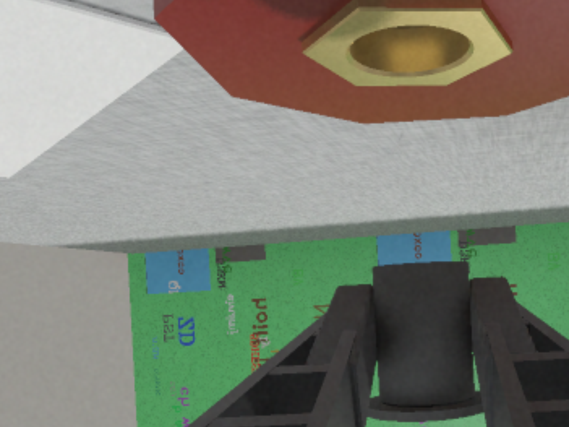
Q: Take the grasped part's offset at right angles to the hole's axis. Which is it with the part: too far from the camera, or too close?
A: Too far from the camera, 14 mm.

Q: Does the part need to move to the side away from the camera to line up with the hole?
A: No
